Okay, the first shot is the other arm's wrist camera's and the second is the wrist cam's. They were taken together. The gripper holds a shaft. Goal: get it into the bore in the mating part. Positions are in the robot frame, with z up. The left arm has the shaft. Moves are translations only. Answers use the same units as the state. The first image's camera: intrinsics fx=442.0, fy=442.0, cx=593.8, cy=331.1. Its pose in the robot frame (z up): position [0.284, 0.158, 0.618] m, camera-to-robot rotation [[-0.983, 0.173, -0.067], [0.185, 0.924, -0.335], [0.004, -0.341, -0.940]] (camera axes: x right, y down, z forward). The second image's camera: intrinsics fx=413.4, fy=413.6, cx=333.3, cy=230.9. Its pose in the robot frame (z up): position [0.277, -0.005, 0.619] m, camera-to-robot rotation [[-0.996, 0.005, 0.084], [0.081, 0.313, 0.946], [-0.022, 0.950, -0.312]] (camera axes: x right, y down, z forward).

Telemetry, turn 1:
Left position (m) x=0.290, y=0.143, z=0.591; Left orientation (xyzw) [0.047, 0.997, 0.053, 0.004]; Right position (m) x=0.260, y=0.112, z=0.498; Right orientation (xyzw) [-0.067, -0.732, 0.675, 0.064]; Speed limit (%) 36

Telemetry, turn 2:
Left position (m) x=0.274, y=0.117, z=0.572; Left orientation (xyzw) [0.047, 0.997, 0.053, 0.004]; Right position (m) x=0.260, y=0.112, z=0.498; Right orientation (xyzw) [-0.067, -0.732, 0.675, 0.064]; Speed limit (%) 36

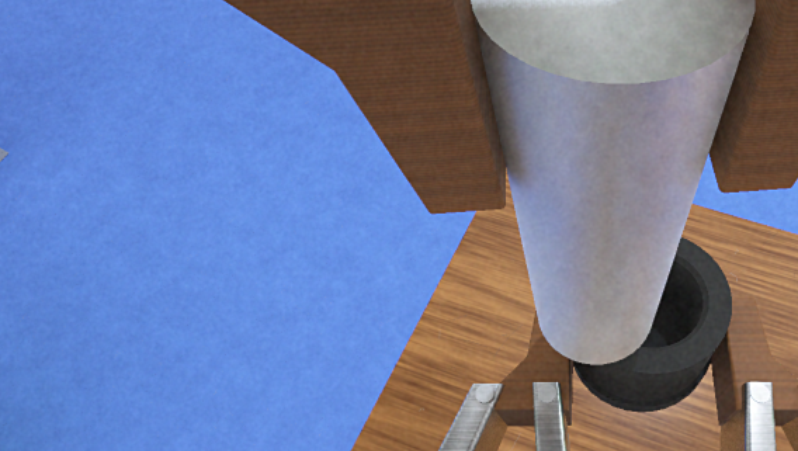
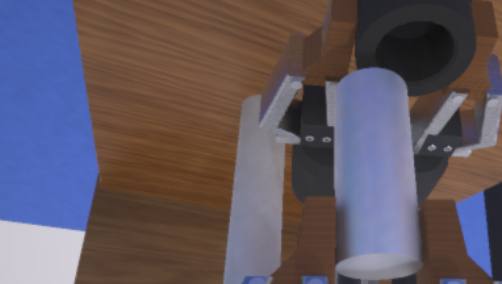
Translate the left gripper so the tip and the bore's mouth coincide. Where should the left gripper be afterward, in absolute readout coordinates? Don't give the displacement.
x=0.259, y=0.111, z=0.561
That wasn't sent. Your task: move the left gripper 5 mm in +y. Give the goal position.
x=0.274, y=0.122, z=0.572
